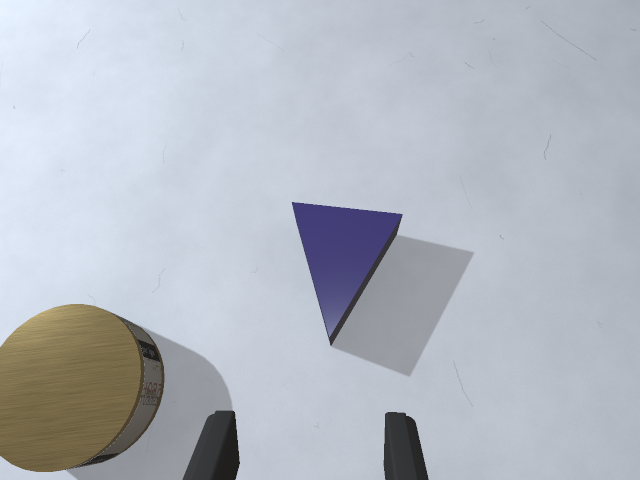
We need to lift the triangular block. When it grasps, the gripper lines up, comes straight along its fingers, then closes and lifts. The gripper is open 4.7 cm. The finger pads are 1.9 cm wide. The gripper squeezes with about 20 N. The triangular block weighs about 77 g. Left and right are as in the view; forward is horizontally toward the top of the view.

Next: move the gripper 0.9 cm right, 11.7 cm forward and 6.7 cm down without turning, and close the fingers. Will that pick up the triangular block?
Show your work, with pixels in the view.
Open fingertips: (293, 202) and (379, 201)
Their height above the table: 5.5 cm
Way in: clear.
Between the pads: nothing. They close 2.1 cm short of it.
Answer: No.
